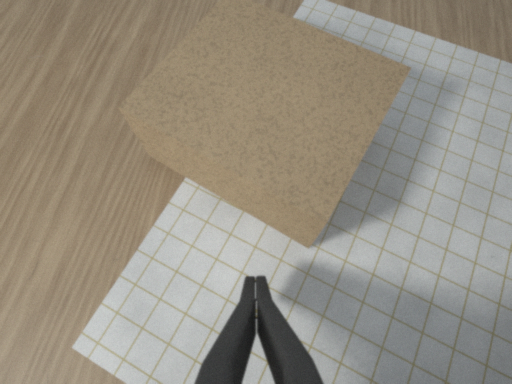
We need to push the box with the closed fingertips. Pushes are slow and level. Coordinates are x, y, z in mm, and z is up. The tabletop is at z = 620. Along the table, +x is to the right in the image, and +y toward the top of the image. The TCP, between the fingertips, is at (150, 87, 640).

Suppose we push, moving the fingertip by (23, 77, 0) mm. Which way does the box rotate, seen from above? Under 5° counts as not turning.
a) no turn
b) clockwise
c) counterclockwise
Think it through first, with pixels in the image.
The push goes from (255, 293) to (297, 148).
In the image, it goes mostly up.
The center of mass is at (267, 115).
The push's line passes right of the center of mass.
Pushing up, right of the center of mass, turns it counterclockwise.
Answer: c
